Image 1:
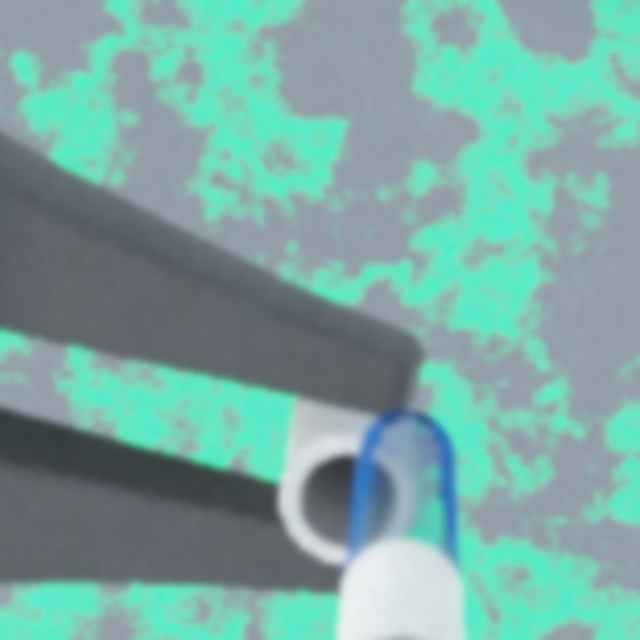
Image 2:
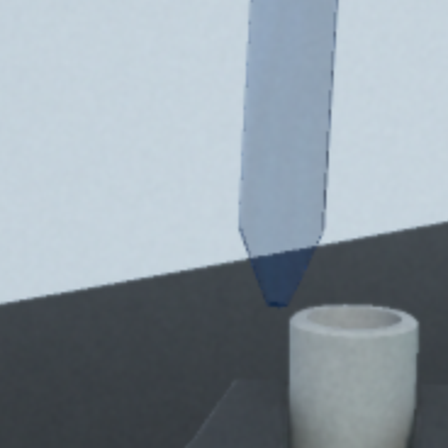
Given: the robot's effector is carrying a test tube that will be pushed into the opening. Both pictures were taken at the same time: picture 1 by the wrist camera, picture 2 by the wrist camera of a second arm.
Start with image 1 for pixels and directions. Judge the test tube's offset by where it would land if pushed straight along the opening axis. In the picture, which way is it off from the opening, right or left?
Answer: right
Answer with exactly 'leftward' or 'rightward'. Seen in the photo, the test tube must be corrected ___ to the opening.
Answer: leftward
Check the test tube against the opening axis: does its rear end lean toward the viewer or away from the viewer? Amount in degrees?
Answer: Away, 2°
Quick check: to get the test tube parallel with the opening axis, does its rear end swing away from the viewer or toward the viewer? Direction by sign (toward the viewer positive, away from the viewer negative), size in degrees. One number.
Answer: 2
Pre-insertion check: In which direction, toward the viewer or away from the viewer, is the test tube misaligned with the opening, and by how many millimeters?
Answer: Toward the viewer, 7.0 mm
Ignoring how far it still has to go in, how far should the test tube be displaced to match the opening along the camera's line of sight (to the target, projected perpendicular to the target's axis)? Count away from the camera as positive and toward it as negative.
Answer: +7.0 mm
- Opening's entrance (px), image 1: (348, 501)
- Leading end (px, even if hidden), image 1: (407, 429)
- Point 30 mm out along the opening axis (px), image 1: (343, 618)
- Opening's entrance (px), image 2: (354, 317)
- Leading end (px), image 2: (277, 304)
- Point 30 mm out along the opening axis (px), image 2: (363, 12)
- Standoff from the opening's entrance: 0.2 mm
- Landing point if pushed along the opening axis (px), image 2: (277, 306)
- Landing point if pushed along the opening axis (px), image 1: (407, 429)
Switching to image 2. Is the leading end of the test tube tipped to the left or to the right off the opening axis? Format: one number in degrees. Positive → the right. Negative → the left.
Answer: -2
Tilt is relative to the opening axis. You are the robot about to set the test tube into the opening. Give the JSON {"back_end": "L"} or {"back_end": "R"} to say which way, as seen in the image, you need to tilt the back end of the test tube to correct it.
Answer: {"back_end": "L"}
